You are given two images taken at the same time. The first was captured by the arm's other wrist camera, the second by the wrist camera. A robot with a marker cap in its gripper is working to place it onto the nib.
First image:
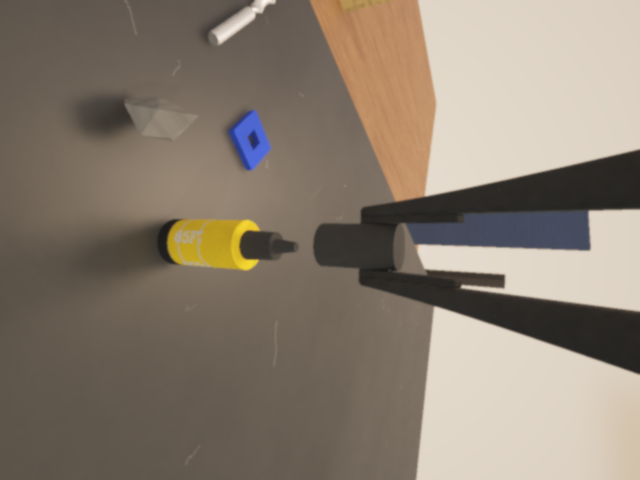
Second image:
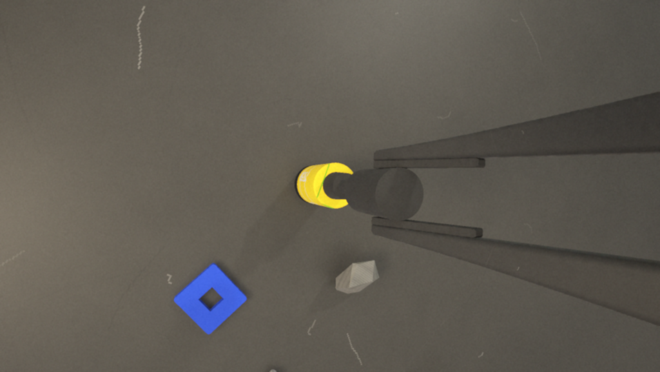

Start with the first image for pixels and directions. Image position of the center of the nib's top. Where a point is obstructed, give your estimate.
[296, 247]

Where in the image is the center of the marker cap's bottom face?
[322, 244]

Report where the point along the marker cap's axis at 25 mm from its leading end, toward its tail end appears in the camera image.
[390, 247]

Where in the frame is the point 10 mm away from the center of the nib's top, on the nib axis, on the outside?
[320, 248]

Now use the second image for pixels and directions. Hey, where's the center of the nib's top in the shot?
[353, 186]

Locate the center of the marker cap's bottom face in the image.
[364, 190]

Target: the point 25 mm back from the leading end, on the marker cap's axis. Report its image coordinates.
[395, 193]

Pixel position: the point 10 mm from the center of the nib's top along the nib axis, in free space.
[362, 187]

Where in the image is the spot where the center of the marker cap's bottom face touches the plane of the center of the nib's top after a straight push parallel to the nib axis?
[353, 190]

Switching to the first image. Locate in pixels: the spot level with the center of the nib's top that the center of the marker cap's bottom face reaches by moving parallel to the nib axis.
[296, 243]

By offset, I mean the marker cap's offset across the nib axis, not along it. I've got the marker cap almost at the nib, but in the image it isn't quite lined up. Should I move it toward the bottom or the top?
bottom

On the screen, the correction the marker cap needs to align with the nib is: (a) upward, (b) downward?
(b) downward

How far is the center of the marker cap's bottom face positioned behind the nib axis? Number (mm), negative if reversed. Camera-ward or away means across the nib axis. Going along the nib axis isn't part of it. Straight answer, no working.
-0.4
